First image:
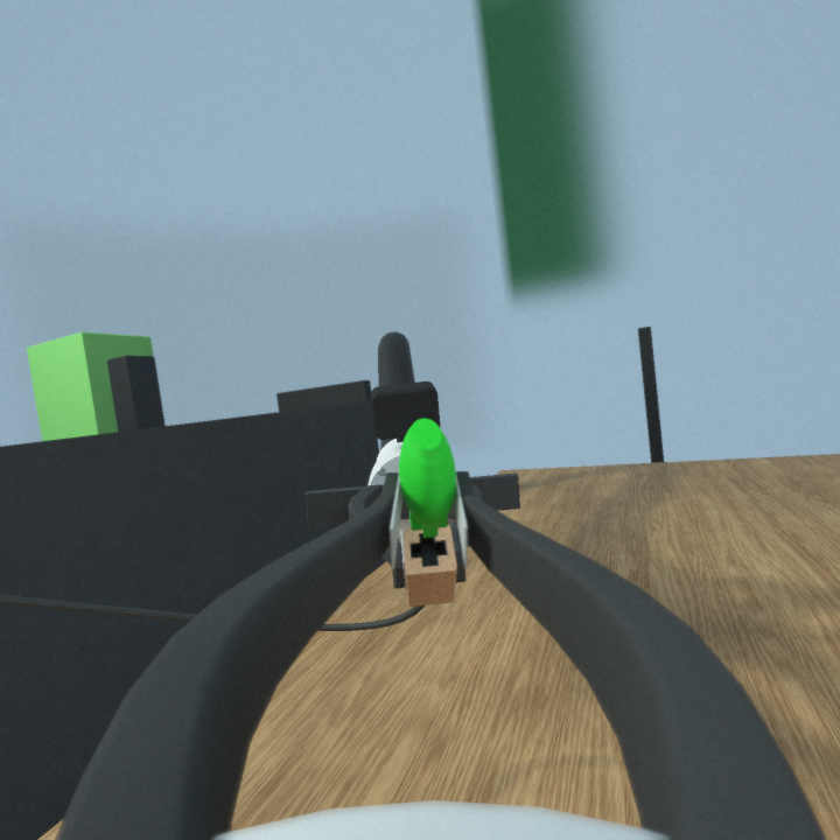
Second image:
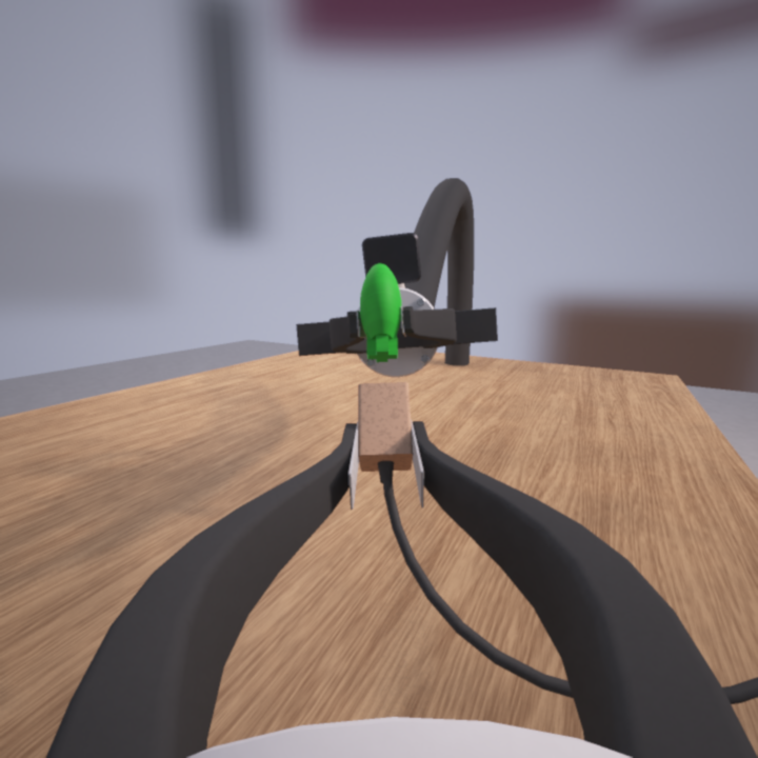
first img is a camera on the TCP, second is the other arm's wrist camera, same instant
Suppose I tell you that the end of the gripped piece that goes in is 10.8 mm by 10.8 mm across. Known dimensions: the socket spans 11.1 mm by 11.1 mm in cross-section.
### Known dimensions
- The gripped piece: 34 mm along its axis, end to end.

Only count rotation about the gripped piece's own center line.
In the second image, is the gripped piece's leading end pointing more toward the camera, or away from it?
Toward
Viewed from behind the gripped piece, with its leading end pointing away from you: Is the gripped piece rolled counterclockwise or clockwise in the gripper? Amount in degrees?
Counterclockwise, 6.6 degrees
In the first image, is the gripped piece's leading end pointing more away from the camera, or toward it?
Away
